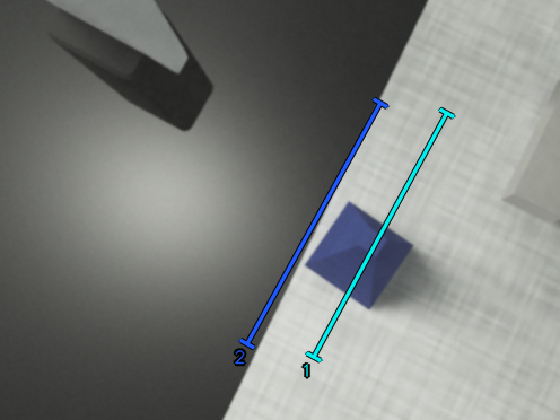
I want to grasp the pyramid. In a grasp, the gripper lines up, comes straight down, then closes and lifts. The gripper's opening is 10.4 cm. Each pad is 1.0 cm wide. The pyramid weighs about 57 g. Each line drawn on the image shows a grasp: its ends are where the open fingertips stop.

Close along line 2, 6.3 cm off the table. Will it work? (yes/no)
no
